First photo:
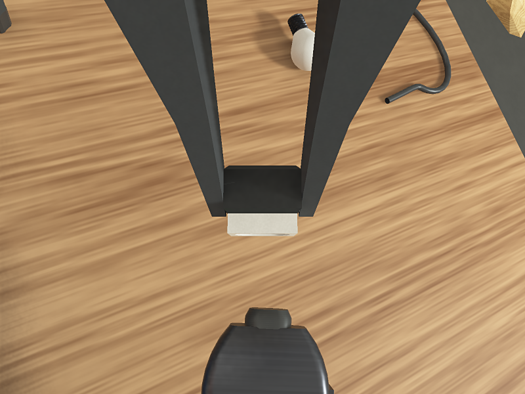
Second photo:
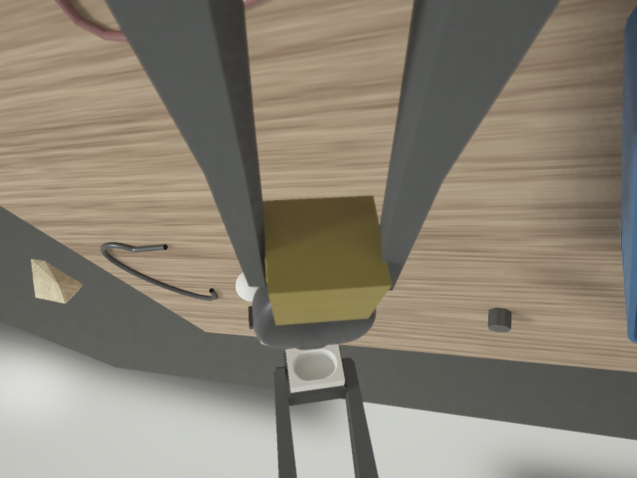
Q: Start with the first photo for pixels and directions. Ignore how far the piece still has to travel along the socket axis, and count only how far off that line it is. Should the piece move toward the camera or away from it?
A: toward

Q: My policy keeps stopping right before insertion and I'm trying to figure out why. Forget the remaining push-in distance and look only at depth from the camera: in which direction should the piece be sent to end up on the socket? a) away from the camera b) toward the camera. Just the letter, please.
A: b

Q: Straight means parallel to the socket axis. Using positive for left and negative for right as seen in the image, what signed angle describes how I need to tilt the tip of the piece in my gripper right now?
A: 2.7°

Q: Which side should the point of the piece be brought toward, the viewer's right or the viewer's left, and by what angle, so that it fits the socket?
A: The viewer's left, 2.7°

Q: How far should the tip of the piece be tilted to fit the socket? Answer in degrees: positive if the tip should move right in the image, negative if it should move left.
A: -2.7°

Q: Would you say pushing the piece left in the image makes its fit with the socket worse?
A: No

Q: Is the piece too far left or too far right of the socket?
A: right

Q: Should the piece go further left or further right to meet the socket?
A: left

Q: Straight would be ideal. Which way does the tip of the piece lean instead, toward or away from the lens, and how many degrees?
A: Away from the lens, 2.3°

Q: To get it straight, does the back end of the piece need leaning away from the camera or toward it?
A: Away from the camera
